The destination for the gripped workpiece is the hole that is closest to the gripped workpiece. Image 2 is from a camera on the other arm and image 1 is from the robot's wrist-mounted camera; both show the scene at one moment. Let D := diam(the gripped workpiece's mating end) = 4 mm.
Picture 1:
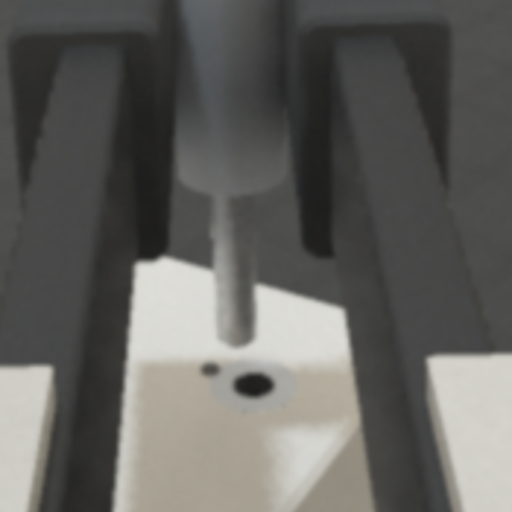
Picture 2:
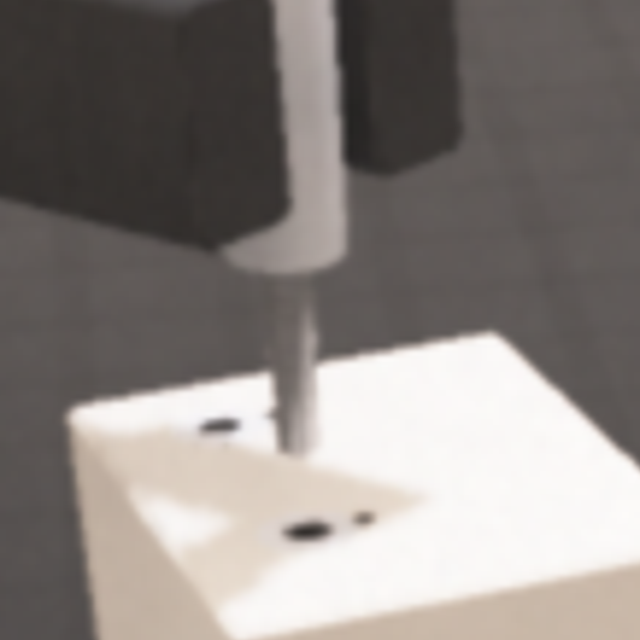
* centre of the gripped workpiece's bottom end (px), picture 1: [236, 340]
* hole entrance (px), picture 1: [253, 385]
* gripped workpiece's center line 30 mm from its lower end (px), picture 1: [229, 51]
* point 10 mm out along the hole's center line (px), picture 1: [251, 299]
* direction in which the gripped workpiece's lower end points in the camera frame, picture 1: [0.03, 0.95, 0.32]
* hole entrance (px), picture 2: [308, 532]
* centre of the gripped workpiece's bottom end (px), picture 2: [299, 452]
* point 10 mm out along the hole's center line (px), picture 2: [296, 421]
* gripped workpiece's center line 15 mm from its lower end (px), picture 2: [287, 284]
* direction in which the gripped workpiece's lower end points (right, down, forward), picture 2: [0.00, 0.83, 0.56]
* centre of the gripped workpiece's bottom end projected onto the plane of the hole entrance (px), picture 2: [306, 522]
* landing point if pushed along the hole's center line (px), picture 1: [238, 395]

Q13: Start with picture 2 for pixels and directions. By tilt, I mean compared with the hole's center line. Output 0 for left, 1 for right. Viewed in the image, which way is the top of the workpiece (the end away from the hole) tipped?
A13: 1

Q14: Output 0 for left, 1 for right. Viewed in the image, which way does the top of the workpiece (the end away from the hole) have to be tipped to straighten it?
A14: 0

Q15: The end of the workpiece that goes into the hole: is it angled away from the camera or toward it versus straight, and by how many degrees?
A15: Away from the camera, 2.2°

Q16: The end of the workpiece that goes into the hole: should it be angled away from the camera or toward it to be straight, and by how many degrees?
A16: Toward the camera, 2.2°

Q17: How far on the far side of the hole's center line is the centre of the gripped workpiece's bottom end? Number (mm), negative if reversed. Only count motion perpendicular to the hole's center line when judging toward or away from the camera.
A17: +2.2

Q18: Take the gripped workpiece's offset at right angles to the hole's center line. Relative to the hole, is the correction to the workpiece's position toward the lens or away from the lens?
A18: Toward the lens

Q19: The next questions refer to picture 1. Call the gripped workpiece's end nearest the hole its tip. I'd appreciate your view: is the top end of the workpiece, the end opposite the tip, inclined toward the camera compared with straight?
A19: No

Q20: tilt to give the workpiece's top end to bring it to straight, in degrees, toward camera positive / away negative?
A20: +2.8°
